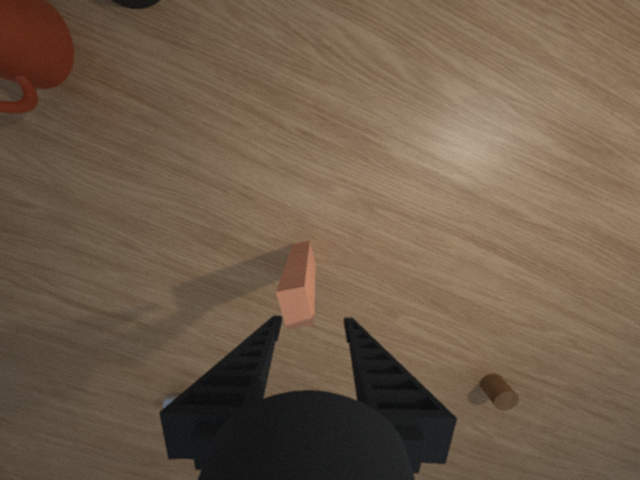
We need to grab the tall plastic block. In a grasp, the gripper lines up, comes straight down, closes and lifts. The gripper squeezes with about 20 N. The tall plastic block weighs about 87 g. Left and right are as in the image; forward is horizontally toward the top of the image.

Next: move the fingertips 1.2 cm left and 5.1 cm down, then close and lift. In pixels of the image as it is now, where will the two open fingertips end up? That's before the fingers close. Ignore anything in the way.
(276, 286) and (324, 287)

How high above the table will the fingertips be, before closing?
9.1 cm

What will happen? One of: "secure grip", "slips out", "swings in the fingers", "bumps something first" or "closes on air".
secure grip
